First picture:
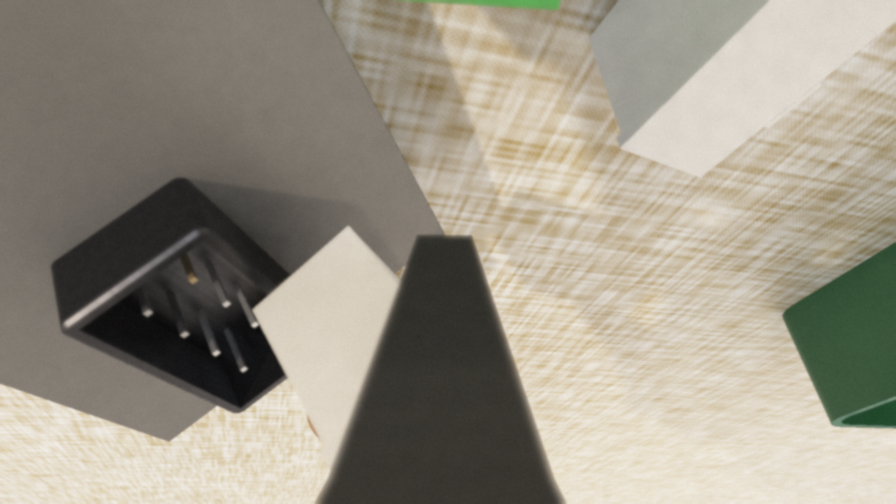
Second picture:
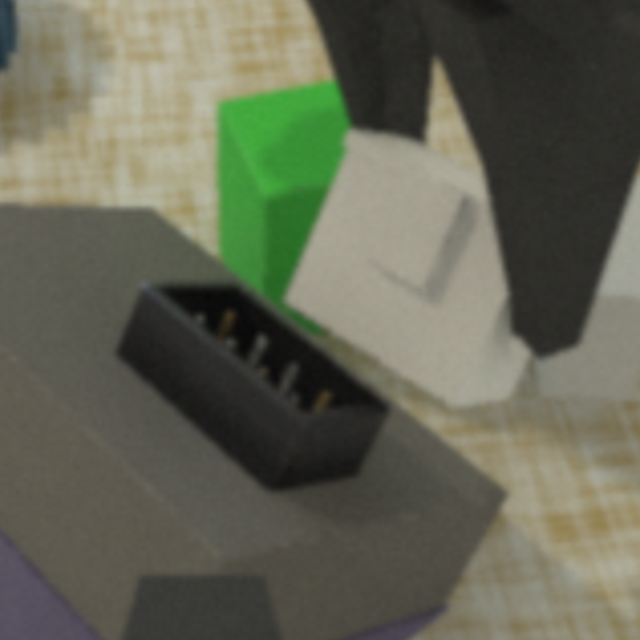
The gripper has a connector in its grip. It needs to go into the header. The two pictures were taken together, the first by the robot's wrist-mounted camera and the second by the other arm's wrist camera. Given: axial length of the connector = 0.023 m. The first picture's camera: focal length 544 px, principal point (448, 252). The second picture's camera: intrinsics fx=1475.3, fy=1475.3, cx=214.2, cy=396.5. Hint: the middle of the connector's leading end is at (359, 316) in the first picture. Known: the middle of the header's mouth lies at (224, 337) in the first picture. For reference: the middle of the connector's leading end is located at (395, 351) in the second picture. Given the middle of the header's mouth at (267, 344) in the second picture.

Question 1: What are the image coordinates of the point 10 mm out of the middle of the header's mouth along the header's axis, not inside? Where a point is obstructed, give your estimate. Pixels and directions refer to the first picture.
(250, 400)
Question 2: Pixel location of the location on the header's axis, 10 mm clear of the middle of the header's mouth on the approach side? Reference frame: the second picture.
(299, 274)
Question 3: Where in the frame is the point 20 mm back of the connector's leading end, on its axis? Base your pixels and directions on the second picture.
(461, 206)
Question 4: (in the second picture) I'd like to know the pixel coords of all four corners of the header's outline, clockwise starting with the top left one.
(154, 286), (235, 284), (382, 402), (304, 413)
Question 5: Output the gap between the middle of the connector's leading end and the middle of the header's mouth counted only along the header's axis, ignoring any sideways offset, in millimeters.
4 mm
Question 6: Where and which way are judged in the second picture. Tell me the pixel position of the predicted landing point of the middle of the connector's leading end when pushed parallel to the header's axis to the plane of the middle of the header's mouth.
(383, 374)
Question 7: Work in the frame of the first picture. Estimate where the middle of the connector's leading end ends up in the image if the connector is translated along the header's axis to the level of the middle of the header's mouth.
(348, 298)
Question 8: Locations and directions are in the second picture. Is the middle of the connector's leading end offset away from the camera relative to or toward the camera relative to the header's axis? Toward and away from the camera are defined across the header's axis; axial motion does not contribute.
Away
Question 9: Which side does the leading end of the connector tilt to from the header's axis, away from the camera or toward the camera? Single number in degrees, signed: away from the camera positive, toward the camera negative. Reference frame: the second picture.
-4.8
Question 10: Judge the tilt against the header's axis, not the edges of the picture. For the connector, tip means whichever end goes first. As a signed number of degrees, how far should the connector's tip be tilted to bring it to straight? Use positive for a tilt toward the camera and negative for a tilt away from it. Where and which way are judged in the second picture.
-4.8°
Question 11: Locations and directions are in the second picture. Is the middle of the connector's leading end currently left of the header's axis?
No
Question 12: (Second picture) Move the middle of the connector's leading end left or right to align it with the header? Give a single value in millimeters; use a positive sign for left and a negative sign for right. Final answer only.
15
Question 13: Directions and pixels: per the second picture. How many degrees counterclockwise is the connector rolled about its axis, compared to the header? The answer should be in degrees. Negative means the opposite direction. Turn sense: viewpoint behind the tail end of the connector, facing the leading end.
4.2
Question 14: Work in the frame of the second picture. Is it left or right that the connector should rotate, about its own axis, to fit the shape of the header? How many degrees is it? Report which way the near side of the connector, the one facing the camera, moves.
Left, 4.2°
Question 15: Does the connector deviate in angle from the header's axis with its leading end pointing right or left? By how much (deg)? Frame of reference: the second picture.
Right, 2.2°
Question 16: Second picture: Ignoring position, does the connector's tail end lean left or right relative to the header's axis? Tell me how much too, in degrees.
Left, 2.2°
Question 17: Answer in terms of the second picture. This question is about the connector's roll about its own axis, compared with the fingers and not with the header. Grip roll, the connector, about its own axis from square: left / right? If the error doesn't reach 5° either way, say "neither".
Right
